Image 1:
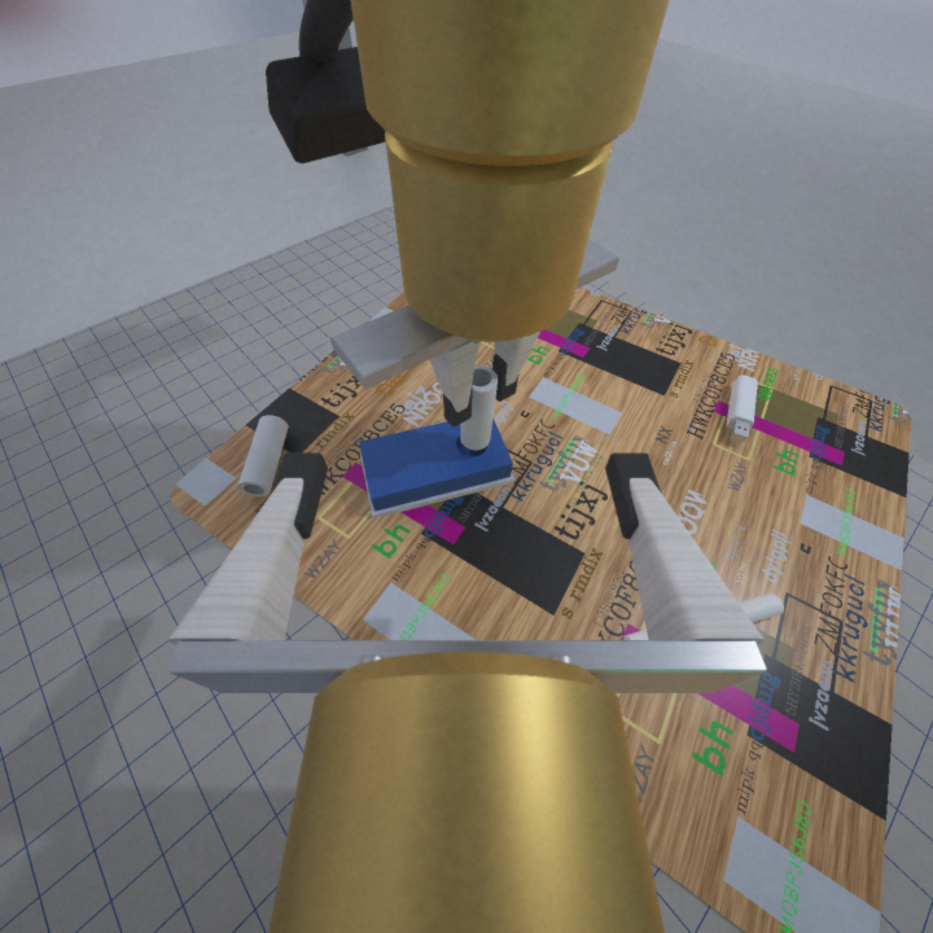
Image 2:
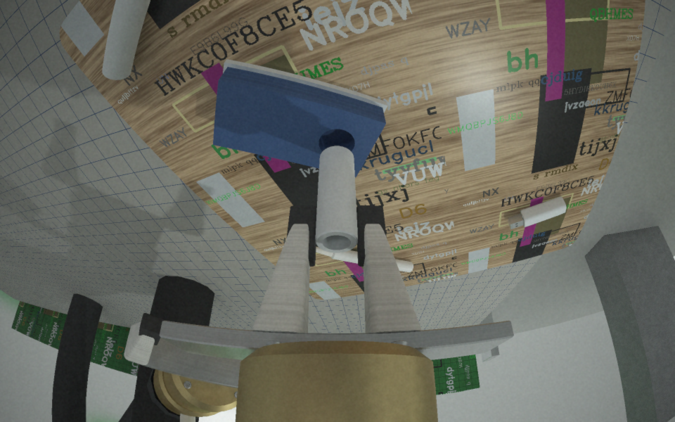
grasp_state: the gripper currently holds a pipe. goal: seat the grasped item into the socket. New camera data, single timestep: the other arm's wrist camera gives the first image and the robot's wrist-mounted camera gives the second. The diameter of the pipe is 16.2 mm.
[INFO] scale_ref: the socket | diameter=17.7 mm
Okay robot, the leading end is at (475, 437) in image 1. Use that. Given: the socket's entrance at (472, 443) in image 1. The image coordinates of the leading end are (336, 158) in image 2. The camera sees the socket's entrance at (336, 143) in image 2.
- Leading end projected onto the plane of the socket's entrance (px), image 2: (336, 147)
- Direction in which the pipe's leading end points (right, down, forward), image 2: [0.00, -0.80, 0.59]
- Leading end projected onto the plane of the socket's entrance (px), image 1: (474, 446)
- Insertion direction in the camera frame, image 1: [-0.02, 0.54, 0.84]
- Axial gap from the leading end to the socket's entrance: 8.4 mm

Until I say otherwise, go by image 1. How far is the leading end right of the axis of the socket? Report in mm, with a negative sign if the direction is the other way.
1.6

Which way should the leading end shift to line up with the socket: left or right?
Left

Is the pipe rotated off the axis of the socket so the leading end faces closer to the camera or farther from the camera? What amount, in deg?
1° farther
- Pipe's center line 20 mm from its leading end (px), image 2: (336, 190)
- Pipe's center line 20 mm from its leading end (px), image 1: (477, 414)
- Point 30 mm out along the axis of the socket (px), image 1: (473, 408)

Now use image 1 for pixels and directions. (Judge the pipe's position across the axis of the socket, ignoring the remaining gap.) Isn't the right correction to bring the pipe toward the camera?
No
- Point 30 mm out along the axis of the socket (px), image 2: (336, 188)
